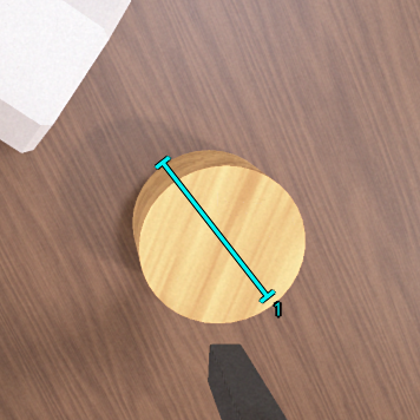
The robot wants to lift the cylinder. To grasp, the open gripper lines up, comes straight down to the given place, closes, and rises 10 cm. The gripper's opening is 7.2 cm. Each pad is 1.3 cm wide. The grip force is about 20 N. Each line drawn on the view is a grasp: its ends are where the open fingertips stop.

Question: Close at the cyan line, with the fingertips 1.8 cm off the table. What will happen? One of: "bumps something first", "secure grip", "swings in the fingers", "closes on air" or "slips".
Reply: secure grip
